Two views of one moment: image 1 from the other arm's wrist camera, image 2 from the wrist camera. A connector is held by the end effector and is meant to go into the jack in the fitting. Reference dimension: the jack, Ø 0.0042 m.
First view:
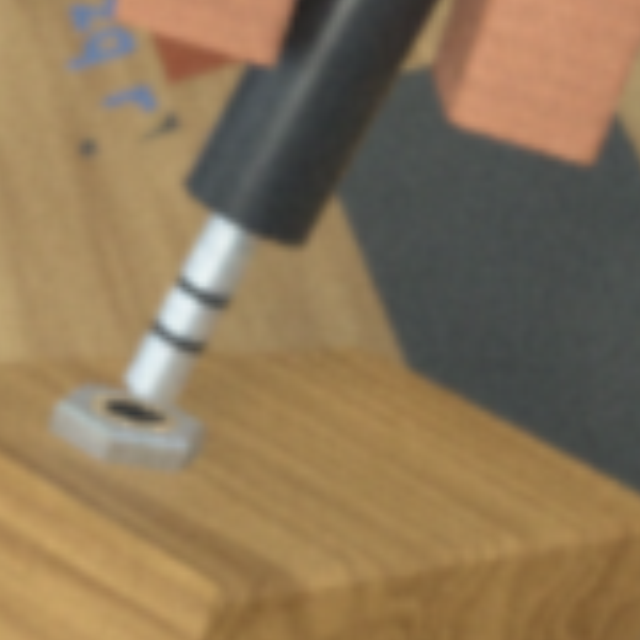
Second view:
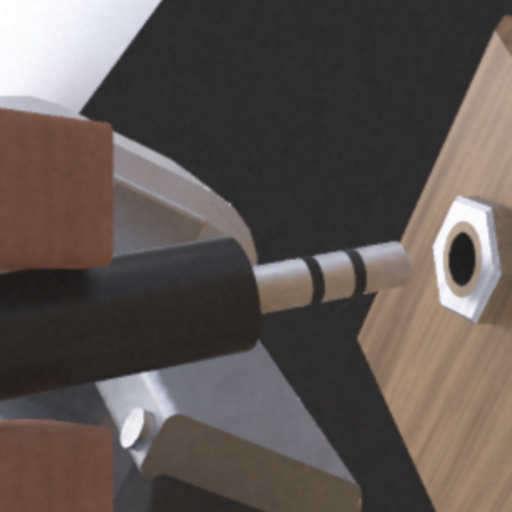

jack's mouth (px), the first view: (134, 412)
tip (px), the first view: (147, 394)
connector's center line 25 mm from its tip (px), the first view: (324, 67)
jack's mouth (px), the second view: (462, 259)
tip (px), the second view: (404, 263)
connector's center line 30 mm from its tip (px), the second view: (18, 334)
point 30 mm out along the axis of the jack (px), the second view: (71, 246)
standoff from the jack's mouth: 2.8 mm
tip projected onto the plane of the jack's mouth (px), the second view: (436, 264)
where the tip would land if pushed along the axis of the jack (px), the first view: (135, 433)
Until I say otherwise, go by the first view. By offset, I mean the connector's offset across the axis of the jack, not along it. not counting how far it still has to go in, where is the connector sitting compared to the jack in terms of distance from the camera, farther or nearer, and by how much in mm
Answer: nearer, 4.0 mm
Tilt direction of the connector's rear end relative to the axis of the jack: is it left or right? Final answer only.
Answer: right
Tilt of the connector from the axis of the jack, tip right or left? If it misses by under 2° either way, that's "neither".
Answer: left
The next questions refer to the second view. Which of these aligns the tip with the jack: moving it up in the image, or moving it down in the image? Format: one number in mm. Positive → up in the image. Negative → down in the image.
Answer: 0.4
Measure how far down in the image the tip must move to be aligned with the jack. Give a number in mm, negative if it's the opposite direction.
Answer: -0.4
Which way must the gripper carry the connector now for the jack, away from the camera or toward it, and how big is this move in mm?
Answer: Toward the camera, 4.0 mm.
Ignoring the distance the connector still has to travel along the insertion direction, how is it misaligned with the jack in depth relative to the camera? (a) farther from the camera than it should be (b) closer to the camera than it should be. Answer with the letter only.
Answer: a
